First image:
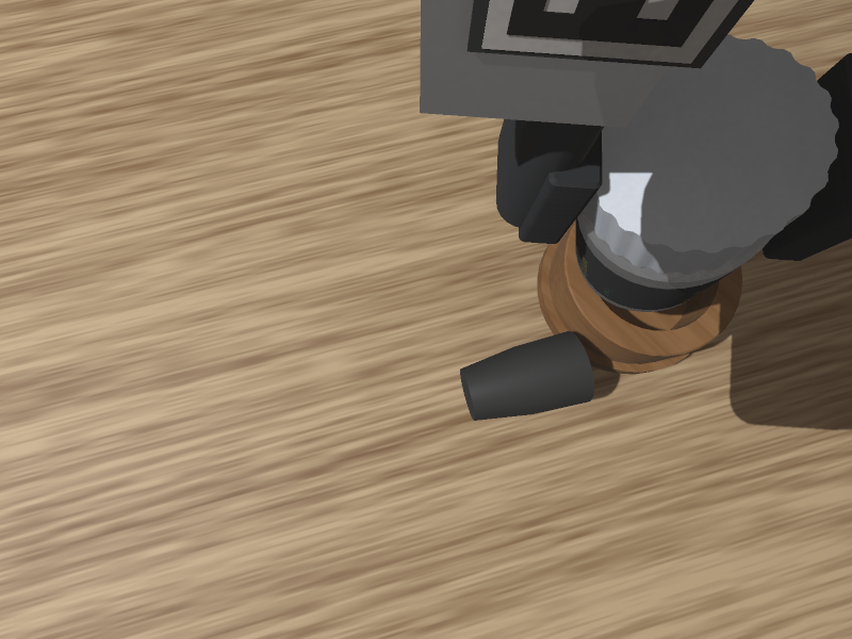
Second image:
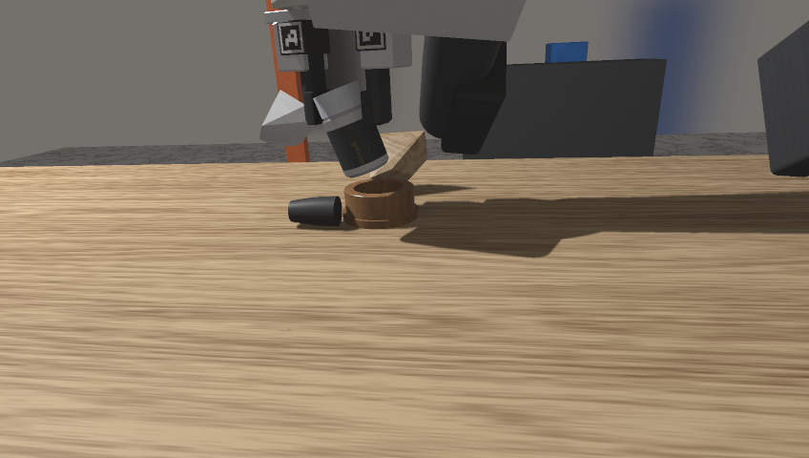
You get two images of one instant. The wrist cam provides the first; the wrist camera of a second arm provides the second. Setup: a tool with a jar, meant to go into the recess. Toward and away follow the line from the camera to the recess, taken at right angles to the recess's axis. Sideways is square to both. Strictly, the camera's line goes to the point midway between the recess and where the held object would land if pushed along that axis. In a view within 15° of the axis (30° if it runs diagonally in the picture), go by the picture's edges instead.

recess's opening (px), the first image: (654, 266)
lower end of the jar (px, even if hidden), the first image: (644, 247)
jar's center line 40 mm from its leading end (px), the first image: (687, 169)
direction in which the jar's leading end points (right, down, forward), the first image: [0.28, 0.12, 0.95]
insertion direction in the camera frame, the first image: [-0.02, 0.22, 0.98]
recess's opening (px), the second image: (379, 186)
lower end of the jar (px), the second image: (368, 169)
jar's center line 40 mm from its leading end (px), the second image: (340, 102)
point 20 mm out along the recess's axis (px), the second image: (376, 152)
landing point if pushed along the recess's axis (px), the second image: (369, 185)
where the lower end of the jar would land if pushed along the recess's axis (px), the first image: (625, 263)
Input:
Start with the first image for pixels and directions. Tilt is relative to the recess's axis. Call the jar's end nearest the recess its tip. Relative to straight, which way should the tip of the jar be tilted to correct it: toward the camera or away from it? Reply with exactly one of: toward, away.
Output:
toward
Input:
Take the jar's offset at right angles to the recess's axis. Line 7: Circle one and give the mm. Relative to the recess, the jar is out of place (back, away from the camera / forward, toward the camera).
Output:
Forward, toward the camera, 4.9 mm
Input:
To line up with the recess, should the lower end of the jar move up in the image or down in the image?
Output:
down
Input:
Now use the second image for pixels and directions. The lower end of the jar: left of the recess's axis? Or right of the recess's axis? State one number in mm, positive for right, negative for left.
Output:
-5.5
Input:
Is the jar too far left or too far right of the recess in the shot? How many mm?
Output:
Left, 5.5 mm
